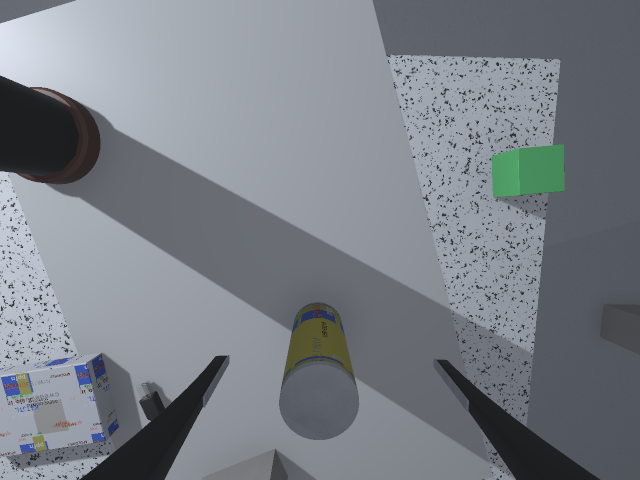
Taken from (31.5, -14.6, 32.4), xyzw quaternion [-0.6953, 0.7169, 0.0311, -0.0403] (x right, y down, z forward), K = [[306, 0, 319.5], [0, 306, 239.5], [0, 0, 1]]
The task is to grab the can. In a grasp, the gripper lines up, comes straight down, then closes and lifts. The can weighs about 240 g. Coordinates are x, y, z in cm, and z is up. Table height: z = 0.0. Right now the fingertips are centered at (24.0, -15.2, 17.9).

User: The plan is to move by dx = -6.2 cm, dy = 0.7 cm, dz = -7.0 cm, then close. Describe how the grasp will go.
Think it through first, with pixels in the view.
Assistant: Open fingertips: (251, 393) and (387, 395)
Their height above the table: 11.0 cm
Way in: clear.
The fingers overlap it by 2.4 cm from their tips.
Width at the pads: 4.9 cm
Once gripped, the pads press on it about 15° from head-on.
Weight: about 240 g
Center of mass: (318, 354), 1.0 cm horizontally from the middle of where it's gripped
The pads can hold that.
Answer: It's held firmly, and lifts cleanly.

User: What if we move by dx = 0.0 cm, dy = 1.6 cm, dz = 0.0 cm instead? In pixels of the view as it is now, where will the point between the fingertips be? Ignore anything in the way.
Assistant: (299, 361)

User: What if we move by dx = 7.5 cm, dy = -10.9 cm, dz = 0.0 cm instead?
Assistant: (557, 201)
